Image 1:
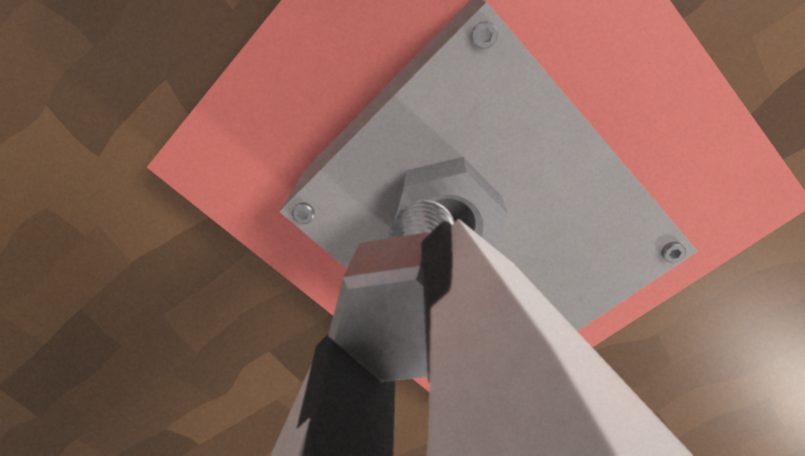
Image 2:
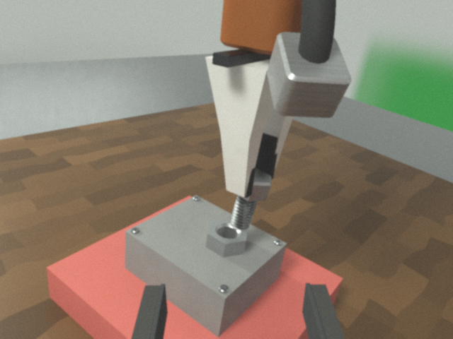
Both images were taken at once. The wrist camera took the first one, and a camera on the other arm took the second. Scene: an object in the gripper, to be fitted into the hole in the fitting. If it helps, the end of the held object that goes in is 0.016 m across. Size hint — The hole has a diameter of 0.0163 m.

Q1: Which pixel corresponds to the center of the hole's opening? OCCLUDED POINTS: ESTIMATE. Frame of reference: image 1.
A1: (447, 227)
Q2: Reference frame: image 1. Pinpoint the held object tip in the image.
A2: (425, 225)
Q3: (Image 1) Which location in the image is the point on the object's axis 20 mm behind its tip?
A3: (414, 265)
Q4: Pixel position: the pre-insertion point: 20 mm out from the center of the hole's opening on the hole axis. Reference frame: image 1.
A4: (450, 264)
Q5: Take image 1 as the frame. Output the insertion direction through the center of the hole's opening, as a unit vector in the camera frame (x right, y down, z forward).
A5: [0.04, -0.45, 0.89]
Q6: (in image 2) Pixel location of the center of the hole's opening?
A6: (228, 230)
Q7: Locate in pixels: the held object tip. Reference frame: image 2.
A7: (238, 225)
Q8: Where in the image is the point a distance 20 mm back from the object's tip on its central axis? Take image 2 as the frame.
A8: (246, 202)
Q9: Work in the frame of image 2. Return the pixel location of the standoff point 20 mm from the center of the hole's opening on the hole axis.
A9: (231, 209)
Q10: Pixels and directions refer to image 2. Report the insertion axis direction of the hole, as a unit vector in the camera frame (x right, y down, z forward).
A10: [-0.13, 0.88, 0.46]
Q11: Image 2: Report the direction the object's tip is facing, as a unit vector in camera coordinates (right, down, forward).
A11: [-0.25, 0.87, 0.43]
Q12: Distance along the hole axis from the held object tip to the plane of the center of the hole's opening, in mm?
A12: 9.5 mm
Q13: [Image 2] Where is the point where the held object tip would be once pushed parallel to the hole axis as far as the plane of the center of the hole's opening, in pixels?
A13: (237, 235)
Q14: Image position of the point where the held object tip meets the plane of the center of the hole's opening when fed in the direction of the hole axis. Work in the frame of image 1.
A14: (425, 210)
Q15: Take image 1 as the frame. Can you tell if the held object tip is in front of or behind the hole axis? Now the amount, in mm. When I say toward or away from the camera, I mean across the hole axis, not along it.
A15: 5.8 mm in front
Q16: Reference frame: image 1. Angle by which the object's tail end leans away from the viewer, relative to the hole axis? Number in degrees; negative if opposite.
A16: 0
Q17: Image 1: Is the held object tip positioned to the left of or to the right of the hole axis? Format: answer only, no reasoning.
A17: Left
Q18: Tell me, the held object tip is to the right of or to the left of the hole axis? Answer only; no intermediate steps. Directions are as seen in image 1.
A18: Left
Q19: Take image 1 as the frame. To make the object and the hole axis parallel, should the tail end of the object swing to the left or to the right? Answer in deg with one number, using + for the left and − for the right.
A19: -7
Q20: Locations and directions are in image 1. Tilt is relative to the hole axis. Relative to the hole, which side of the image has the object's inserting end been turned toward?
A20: Right
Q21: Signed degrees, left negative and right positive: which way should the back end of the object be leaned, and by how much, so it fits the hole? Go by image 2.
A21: -6°
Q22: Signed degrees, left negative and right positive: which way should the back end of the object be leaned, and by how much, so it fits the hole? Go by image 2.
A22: -6°
